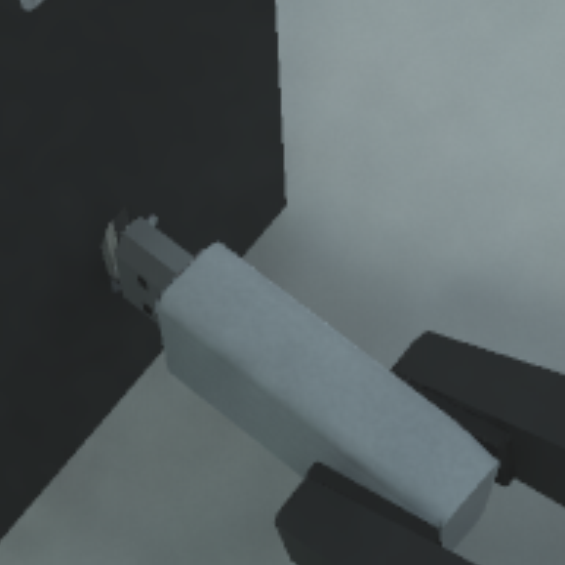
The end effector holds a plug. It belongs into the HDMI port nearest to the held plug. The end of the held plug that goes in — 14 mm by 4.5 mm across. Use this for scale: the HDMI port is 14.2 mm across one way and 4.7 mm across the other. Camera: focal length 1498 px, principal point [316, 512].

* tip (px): [130, 260]
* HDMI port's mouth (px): [120, 254]
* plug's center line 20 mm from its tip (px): [265, 365]
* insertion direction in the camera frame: [-0.81, -0.55, 0.22]
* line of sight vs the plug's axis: 66.2°
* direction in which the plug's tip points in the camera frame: [-0.76, -0.61, 0.22]
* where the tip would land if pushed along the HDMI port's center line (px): [121, 254]
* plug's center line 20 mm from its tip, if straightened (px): [273, 354]
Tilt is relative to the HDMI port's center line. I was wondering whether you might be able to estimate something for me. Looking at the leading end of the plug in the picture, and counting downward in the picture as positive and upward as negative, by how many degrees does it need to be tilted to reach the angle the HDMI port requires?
+4.1°
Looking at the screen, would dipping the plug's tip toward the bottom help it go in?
Yes
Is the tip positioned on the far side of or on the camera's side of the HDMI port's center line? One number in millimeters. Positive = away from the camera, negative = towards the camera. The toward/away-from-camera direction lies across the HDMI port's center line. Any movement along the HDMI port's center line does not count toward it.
0
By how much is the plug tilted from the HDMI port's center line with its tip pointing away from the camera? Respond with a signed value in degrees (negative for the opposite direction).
0.3
